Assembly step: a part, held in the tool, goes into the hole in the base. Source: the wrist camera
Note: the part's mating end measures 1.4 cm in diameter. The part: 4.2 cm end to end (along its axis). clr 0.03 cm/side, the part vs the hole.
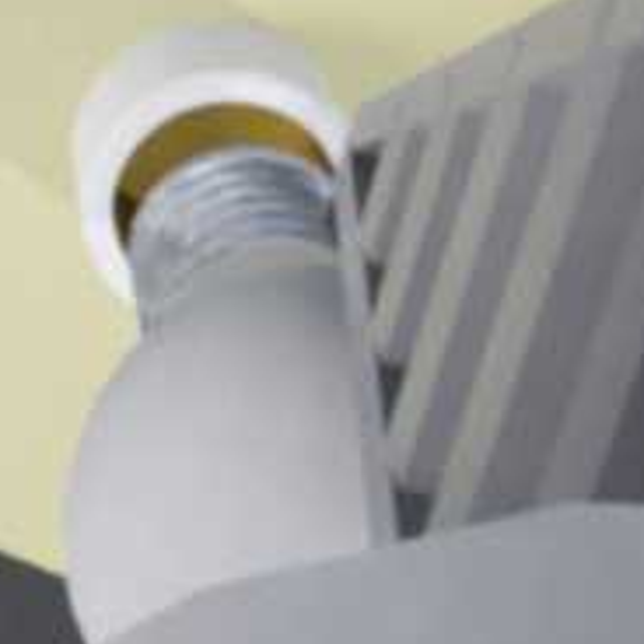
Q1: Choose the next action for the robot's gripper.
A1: It's lined up and straight, so push it straight in.
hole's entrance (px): [225, 207]
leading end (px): [241, 248]
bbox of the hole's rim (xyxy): [110, 100, 340, 310]
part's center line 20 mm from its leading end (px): [297, 424]
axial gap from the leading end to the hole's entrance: 6.3 mm
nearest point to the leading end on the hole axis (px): [240, 251]
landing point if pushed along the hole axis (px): [227, 204]
